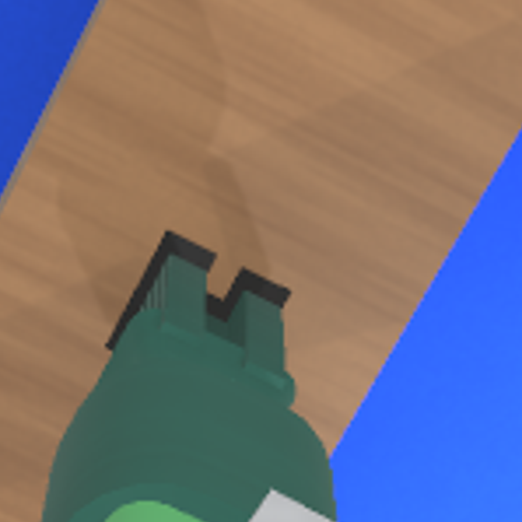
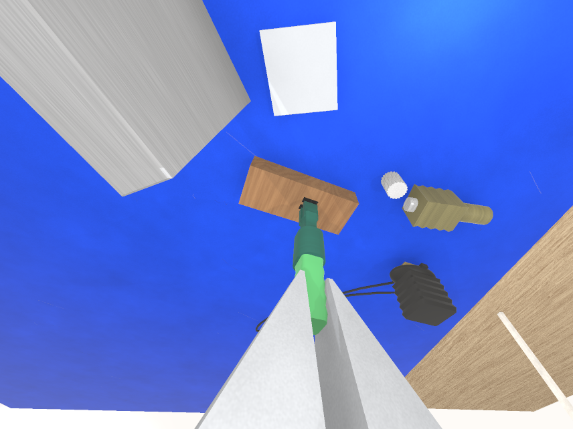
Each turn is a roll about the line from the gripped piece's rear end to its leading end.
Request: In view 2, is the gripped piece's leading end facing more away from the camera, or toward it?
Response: away
